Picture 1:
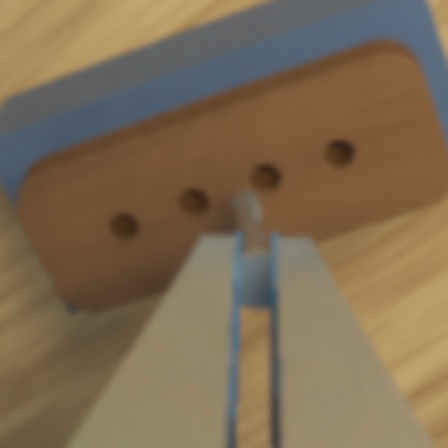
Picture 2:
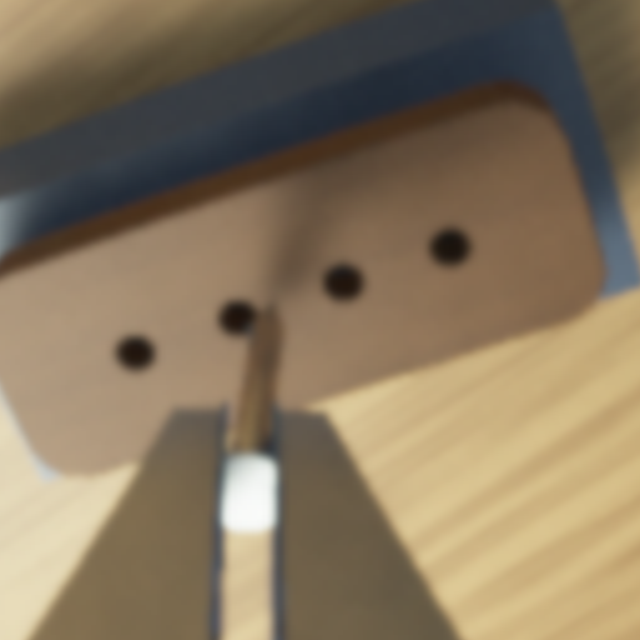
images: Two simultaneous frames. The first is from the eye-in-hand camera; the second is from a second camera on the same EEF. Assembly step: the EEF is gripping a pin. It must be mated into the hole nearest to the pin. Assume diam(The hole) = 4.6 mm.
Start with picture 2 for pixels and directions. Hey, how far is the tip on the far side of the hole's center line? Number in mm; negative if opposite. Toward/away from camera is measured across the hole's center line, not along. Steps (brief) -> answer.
Picture 2: tip at [271, 303], hole at [238, 318]
Picture 1: tip at [242, 189], hole at [266, 177]
Let g be the gap along the axis, d the offset away from picture 2's camera, and s the offset to the right in picture 2
s ≈ 3.5 mm
In picture 2 it looks -1.7 mm out along the axis: 0.43 g + 0.9 d - 0.02 s = -1.7
In picture 1 it looks 1.7 mm out along the axis: 0.43 g - 0.9 d - 0.01 s = 1.7
Solving: g = 0.1 mm, d = -1.9 mm
So: -1.9
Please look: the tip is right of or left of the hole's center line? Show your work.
Tip at [271, 303], hole at [238, 318]
Gap along the axis ≈ 0.2 mm
Pushed straight in, it lands at [271, 302]
Its miss has a component of 33.2 px right
Scale that way ≈ 9.63 px/mm
Offset = 33.2 / 9.63 = 3.4 mm
So: Right
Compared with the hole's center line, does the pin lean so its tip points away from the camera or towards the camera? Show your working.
If it were straight, the pin would be seen about 25° from end-on
It's seen about 31° from end-on
Its tail end leans 31 - 25 = 6° away from the camera, so its tip points towards the camera
So: Towards
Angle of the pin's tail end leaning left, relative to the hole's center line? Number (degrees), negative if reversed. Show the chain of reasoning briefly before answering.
Tip at [271, 303]
30 mm back along its center line: [248, 471]
If it were straight, that would be at [273, 444]
The difference has a component of 24.8 px left
At about 11.24 px/mm, that's 24.8 / 11.24 = 2.2 mm
Its tail end leans asin(2.2 / 30) = 4° that way, so its tip points right
So: 4
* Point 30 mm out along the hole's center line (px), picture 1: [266, 278]
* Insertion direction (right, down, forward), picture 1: [0.01, -0.51, 0.86]
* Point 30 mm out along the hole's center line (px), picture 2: [234, 461]
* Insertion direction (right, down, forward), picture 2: [0.01, -0.51, 0.86]
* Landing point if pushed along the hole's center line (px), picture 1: [242, 188]
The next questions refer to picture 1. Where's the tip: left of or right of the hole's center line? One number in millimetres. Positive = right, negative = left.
-3.4
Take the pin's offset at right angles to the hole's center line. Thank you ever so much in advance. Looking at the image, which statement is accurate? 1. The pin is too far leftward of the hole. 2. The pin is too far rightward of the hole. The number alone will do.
1
